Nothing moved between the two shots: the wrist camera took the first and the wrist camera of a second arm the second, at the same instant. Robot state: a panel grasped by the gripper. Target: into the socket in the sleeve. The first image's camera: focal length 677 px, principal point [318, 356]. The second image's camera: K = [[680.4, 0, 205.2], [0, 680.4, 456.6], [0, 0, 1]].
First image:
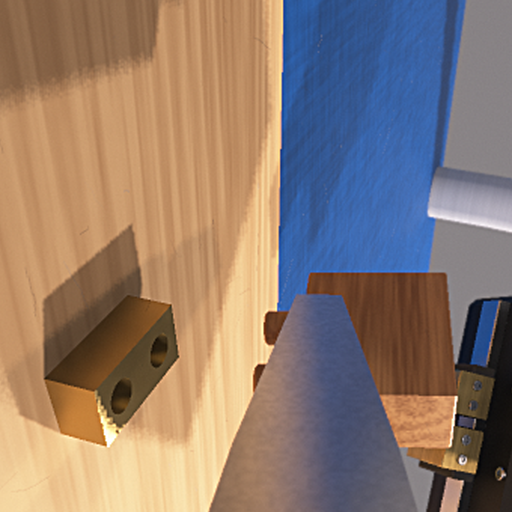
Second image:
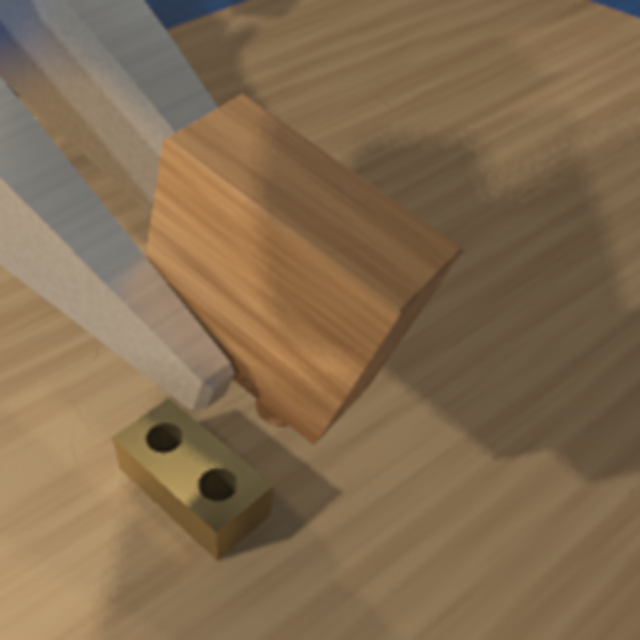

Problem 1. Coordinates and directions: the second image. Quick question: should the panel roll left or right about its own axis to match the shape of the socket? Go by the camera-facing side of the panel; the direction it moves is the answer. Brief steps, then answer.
Across its tip, its midline runs from [188, 338] to [293, 423]
Matched to the socket, that would run from [195, 333] to [288, 428]
So it's rolled about 7° right
Answer: left
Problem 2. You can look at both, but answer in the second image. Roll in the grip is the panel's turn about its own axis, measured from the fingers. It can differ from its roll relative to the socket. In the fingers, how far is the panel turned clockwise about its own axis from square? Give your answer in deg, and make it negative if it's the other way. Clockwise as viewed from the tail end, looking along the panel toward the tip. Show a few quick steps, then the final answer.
Across its tip, its midline runs from [188, 338] to [293, 423]
Square in the fingers, that would run from [194, 334] to [288, 427]
So it's rolled about 7° counterclockwise
Answer: -7
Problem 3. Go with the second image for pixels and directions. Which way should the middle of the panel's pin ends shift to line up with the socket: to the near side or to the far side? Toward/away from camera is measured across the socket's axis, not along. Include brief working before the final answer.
The second image: tip at [240, 379], socket at [190, 460]
The first image: tip at [261, 354], socket at [141, 372]
Let g be the gap along the axis, d the offset away from the second image's camera, and s the offset to the right in the second image
s ≈ 10.9 mm
In the second image it looks 14.5 mm out along the axis: 0.59 g + 0.81 d - 0.05 s = 14.5
In the first image it looks 25.7 mm out along the axis: 0.89 g - 0.46 d - 0.03 s = 25.7
Solving: g = 28.2 mm, d = -2.0 mm
Answer: far side
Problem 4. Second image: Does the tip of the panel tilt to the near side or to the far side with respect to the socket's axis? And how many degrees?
7° to the far side
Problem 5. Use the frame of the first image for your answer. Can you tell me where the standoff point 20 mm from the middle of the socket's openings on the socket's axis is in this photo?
[215, 390]
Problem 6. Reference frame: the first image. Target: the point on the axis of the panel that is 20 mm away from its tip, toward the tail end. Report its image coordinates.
[345, 355]
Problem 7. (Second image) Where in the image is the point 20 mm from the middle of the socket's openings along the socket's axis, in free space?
[185, 402]
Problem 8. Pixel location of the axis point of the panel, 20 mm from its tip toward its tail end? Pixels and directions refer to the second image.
[268, 310]
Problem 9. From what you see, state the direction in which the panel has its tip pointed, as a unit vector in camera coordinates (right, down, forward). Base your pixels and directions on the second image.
[-0.18, 0.48, 0.86]
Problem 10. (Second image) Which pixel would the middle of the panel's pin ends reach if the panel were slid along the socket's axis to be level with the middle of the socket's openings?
[239, 465]
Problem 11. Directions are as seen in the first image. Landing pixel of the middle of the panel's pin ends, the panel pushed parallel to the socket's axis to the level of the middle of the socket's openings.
[155, 329]
